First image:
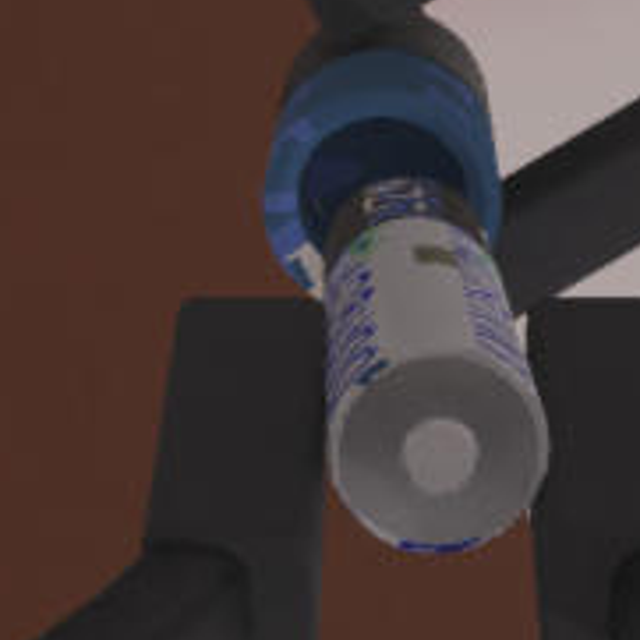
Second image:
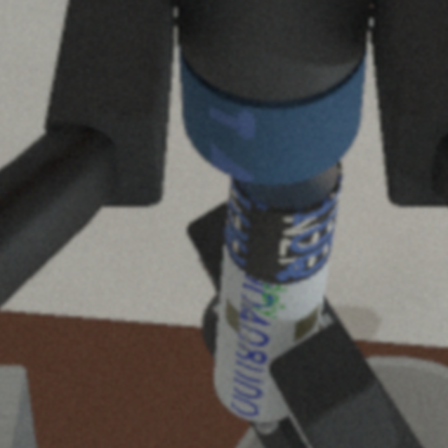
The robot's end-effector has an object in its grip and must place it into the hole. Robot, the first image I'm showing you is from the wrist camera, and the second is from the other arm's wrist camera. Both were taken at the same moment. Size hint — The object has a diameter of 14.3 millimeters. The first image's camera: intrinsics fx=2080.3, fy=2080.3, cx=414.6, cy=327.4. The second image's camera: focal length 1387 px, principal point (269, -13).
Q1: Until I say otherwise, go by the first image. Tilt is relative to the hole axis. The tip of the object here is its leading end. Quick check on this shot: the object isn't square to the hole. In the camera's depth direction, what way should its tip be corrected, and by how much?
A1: Toward the camera, 5°
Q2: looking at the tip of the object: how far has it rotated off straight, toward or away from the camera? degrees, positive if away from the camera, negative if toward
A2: +5°
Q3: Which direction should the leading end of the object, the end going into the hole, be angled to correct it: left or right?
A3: right
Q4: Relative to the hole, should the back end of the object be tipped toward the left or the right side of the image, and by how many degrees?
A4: Toward the left side, 2 degrees
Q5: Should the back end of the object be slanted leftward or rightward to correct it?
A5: It should be slanted leftward.
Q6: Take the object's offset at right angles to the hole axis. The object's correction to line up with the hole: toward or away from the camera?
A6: Toward
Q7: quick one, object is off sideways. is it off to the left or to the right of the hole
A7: to the right
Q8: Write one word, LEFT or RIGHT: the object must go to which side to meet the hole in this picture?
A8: LEFT
